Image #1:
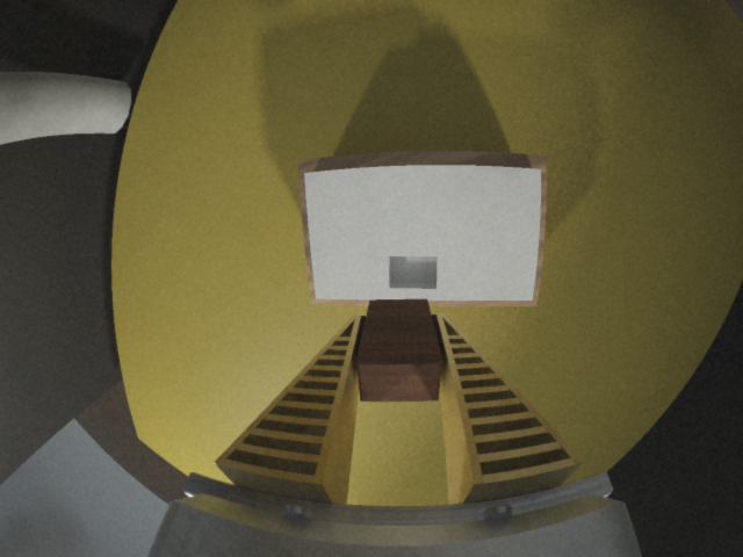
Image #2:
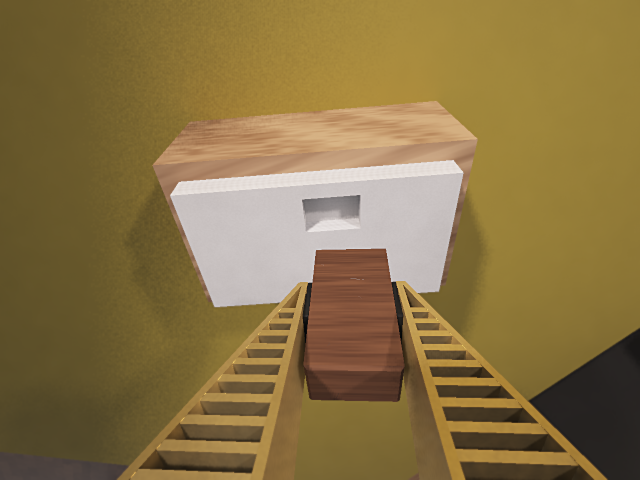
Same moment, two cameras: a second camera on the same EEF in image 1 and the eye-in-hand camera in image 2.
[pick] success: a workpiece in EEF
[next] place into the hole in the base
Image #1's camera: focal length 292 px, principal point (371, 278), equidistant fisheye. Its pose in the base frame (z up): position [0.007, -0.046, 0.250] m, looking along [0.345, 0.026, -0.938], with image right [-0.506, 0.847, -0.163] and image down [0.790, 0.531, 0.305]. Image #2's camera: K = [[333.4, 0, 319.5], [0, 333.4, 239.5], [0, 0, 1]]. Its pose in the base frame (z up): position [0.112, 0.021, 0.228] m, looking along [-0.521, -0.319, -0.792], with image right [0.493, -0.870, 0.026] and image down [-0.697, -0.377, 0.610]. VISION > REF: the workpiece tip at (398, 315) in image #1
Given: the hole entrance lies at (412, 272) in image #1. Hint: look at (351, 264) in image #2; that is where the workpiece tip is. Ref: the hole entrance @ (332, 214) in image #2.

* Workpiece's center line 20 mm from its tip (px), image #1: (399, 341)
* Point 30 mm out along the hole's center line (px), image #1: (410, 293)
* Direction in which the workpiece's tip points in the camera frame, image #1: [0.08, -0.32, 0.94]
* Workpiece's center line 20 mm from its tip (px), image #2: (352, 310)
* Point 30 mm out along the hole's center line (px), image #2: (336, 258)
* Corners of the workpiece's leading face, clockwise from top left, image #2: (318, 250), (383, 248), (381, 278), (321, 279)
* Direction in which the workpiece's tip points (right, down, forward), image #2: [0.06, -0.60, 0.80]
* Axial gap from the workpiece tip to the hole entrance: 40.1 mm
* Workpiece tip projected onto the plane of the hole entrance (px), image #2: (341, 202)
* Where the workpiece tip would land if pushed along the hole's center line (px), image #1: (404, 283)
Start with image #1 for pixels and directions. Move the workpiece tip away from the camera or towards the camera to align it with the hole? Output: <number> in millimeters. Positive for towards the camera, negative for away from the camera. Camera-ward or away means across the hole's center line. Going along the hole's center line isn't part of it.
6.3
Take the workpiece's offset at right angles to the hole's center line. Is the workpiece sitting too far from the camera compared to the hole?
Yes
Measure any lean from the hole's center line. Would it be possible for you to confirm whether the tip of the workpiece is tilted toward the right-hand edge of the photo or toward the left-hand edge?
It is tilted toward the left-hand edge.
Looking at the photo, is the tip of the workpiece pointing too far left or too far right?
It's pointing too far left.
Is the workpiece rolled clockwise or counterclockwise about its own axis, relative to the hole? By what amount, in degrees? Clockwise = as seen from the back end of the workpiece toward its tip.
0.0 degrees
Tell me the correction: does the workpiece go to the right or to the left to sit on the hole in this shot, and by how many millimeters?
To the right, 3.5 millimeters
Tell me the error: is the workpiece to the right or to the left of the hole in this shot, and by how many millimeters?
To the left, 3.5 millimeters
